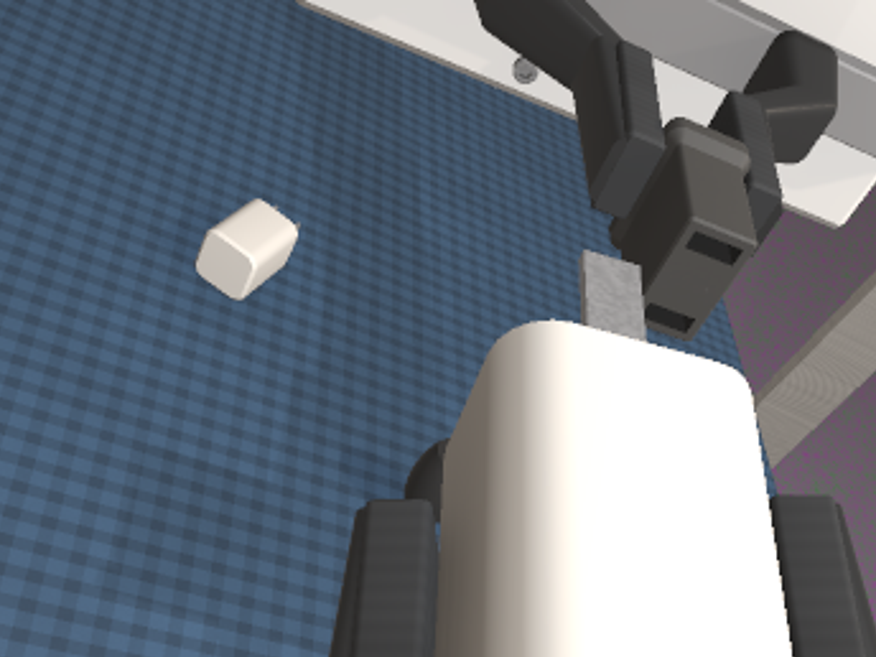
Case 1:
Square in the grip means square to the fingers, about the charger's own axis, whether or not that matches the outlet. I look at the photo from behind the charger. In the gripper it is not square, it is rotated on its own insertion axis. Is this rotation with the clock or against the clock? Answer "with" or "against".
with
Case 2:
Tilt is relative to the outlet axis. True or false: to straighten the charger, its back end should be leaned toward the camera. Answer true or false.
true
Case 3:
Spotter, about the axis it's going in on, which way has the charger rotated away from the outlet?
Counterclockwise
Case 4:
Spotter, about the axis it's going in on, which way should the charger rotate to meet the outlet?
Clockwise
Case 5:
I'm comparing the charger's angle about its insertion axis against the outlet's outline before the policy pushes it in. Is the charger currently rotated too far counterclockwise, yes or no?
Yes.
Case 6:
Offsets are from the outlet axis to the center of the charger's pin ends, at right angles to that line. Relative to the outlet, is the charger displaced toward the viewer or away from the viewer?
Toward the viewer
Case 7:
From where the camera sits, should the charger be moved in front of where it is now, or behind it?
behind
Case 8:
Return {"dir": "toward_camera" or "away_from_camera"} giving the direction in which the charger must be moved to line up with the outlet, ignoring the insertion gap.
{"dir": "away_from_camera"}
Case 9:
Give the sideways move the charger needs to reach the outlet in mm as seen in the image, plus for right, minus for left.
+13 mm
